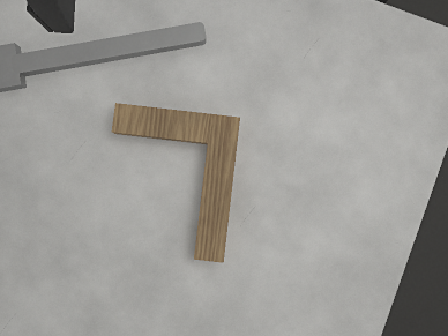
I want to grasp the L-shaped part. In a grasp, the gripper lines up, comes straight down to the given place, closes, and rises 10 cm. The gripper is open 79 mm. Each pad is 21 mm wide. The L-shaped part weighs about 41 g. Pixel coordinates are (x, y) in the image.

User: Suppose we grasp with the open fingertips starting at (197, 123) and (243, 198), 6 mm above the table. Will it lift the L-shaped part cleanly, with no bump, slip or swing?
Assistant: No.
